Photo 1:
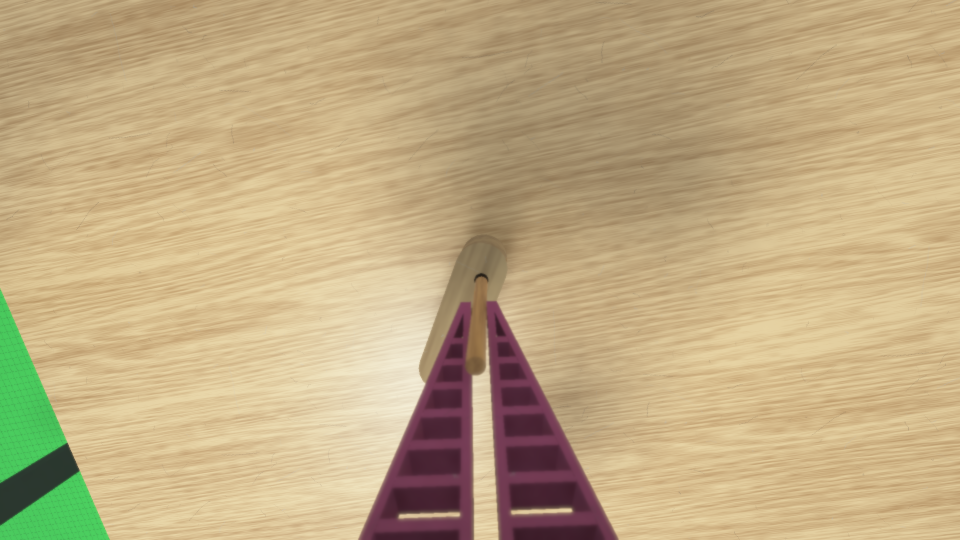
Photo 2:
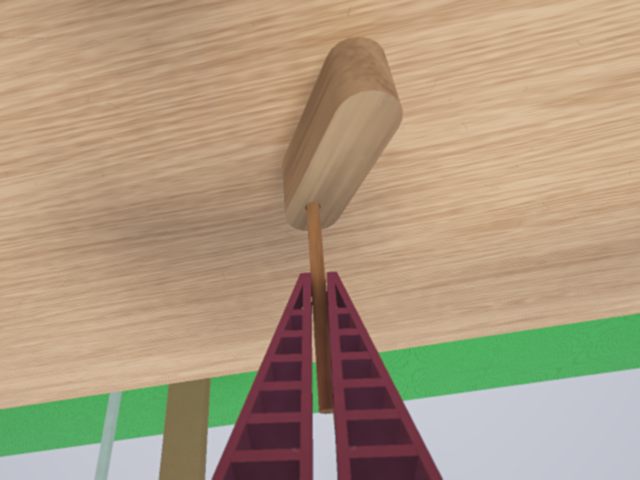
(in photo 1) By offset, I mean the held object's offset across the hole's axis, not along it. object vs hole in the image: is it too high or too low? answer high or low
low
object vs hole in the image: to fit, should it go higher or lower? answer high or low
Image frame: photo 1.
high
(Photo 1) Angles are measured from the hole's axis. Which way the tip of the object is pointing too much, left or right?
It points too much to the left.
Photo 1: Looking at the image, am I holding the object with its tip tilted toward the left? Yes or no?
Yes
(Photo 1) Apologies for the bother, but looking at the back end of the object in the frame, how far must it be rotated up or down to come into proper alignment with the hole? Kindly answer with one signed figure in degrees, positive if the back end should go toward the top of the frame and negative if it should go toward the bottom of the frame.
+2°
